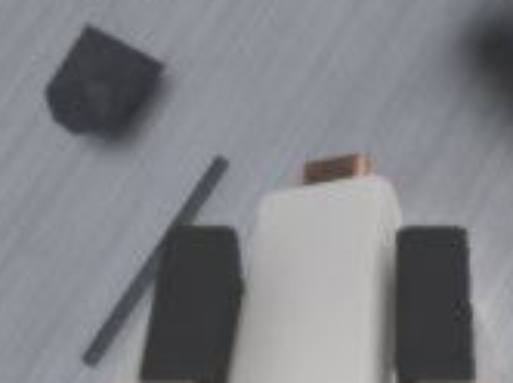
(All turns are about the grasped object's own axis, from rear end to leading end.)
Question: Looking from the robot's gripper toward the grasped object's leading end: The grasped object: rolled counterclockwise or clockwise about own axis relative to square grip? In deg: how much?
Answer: counterclockwise, 15°

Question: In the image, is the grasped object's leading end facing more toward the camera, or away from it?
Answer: away
